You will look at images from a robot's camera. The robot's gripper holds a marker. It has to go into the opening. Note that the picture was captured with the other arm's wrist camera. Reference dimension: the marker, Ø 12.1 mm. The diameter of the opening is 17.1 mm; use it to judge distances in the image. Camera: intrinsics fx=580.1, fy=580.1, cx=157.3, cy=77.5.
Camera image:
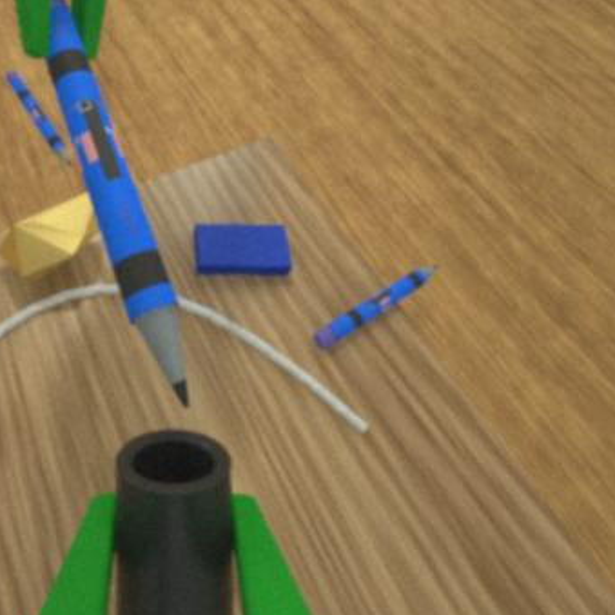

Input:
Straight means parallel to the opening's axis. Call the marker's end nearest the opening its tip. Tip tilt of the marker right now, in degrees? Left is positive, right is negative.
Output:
-21°
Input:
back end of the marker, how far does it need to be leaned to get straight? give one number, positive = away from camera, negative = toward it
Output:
-27°
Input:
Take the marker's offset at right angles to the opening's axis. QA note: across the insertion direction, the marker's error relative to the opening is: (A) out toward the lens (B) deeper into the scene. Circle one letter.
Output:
B
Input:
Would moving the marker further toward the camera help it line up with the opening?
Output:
Yes
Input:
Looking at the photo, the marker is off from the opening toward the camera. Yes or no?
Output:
No
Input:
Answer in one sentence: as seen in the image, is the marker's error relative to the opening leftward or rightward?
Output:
Its error is rightward.
